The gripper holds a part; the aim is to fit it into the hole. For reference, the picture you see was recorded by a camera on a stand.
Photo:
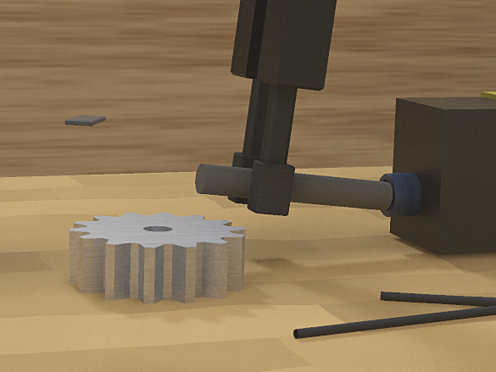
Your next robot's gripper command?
Tilt the part's back end 7 degrees down in the image, pivoting on its tip. Move the part 1 mm farther from the camera. Then guide it straight in.
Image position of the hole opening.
(385, 195)
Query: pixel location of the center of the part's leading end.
(385, 196)
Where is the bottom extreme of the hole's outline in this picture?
(386, 210)
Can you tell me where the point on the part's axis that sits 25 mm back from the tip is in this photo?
(320, 190)
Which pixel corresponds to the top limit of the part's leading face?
(386, 181)
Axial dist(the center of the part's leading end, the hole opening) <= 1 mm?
Yes
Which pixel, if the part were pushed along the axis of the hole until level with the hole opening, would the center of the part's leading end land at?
(387, 196)
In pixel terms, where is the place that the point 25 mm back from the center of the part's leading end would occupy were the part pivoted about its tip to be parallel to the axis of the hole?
(319, 198)
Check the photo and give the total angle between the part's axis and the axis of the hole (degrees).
7
